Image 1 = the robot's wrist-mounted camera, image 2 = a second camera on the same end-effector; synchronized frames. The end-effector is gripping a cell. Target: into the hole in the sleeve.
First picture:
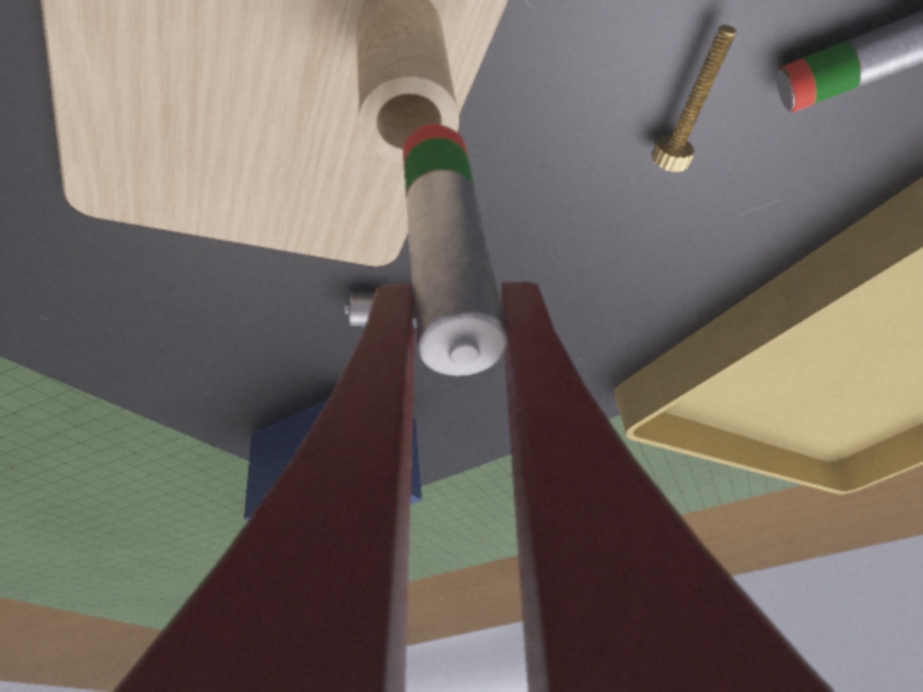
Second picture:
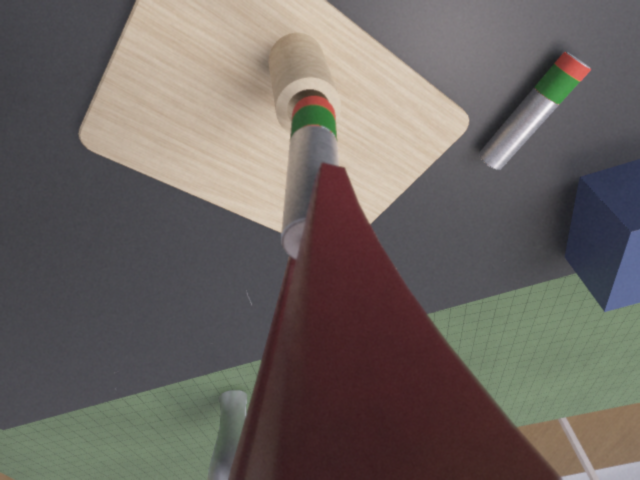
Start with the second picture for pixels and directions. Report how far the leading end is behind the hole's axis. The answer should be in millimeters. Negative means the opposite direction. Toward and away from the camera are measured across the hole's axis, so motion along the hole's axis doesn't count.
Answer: -4
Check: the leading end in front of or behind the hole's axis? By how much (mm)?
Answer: in front, 4 mm
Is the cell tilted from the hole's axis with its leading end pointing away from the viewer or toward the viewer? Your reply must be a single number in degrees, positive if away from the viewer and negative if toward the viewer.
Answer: 3
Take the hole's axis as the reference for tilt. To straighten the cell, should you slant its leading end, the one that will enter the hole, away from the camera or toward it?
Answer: toward
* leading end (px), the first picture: (434, 153)
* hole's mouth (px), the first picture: (409, 122)
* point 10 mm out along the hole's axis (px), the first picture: (413, 159)
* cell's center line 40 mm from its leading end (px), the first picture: (459, 323)
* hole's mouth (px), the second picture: (308, 109)
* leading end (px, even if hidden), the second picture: (313, 115)
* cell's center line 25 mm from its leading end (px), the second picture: (313, 176)
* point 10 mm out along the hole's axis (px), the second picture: (313, 129)
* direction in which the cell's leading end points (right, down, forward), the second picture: [0.00, -0.68, 0.74]
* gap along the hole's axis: 10 mm
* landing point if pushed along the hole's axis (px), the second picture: (308, 96)
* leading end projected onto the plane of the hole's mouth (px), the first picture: (429, 116)
